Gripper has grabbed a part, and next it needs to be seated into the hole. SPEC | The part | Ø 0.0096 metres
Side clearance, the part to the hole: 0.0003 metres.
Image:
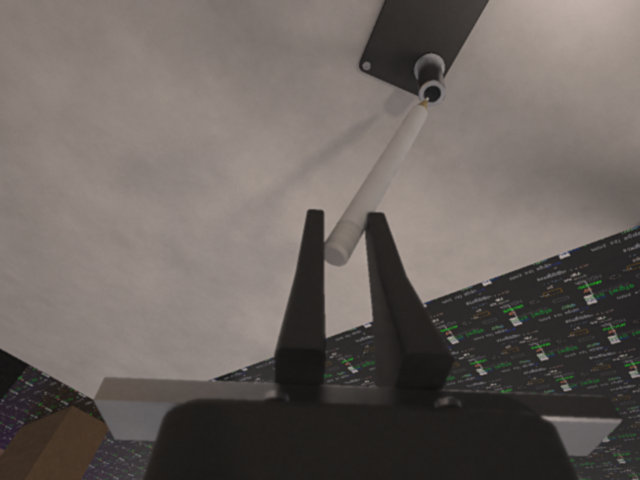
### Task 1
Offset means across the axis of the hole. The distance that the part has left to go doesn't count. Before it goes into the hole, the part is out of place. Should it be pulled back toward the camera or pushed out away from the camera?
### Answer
Pushed out
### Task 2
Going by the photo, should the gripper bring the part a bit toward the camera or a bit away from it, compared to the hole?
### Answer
A bit away from the camera, 3.9 mm.
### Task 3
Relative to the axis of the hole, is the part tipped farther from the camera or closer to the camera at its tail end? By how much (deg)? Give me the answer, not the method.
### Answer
Closer, 4 deg
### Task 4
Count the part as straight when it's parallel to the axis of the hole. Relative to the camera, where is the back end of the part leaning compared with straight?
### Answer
Toward the camera
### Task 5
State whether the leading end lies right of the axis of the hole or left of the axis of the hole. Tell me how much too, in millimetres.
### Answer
Left, 2.9 mm
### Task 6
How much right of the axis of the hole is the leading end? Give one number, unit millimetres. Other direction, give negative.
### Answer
-2.9
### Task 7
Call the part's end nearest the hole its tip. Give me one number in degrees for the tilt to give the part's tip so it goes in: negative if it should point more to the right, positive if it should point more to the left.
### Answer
+14°
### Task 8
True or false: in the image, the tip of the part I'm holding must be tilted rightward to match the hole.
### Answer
False
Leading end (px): (427, 98)
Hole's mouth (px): (432, 94)
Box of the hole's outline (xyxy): [423, 85, 441, 102]
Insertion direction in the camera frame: [0.16, -0.65, 0.74]
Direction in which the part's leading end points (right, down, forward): [0.40, -0.60, 0.70]
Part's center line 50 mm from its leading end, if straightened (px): (431, 140)
